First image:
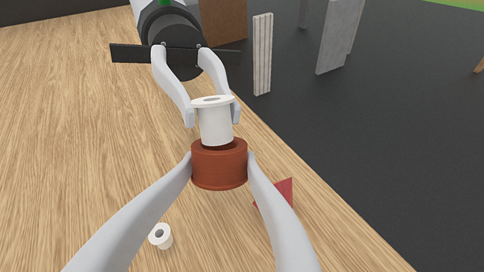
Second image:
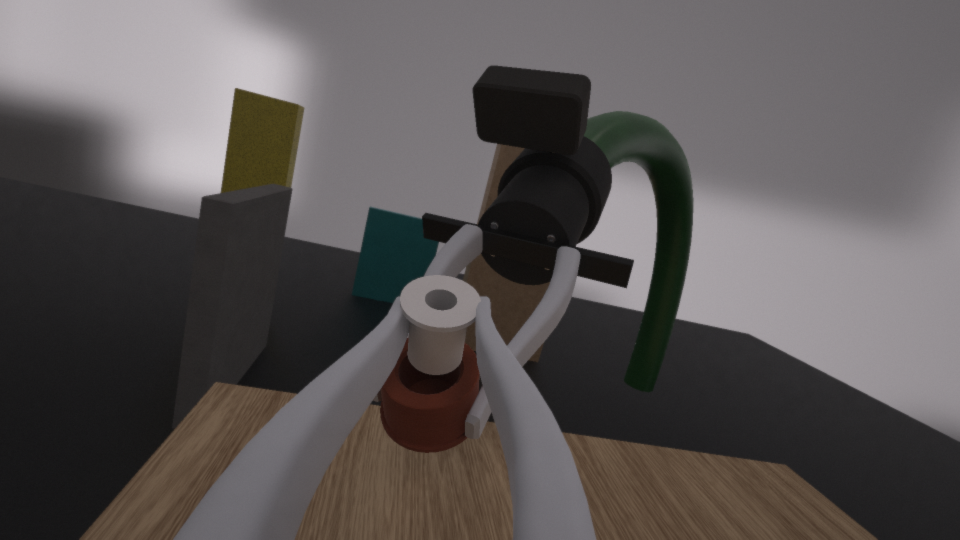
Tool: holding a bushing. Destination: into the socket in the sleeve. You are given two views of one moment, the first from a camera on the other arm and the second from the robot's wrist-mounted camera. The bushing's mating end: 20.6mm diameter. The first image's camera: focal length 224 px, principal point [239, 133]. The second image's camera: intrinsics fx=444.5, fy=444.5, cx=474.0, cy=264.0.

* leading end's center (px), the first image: [217, 139]
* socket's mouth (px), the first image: [219, 143]
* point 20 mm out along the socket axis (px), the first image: [218, 114]
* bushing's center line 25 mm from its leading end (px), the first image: [212, 101]
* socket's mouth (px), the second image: [429, 367]
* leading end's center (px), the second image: [435, 353]
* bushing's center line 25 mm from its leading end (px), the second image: [440, 302]
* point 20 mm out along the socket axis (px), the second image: [427, 327]
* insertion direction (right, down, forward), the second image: [-0.02, 0.82, 0.57]
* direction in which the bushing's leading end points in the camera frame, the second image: [-0.13, 0.81, 0.57]
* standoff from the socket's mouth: 4 mm
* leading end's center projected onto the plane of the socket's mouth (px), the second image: [435, 360]
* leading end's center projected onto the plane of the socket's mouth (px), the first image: [218, 145]

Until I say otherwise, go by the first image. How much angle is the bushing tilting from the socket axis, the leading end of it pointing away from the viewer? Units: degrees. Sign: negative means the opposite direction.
1

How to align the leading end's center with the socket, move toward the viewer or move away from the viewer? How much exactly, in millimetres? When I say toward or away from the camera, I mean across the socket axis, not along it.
away, 4 mm

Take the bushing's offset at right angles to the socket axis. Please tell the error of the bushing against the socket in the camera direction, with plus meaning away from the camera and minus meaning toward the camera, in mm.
-4 mm

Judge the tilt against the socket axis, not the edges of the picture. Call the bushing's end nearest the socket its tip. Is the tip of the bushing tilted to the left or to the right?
The tip is tilted to the right.

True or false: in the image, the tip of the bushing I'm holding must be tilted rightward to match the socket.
False

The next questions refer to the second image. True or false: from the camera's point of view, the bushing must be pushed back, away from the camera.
False

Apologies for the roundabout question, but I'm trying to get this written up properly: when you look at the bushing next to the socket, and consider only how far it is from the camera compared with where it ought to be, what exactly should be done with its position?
Move it closer to the camera
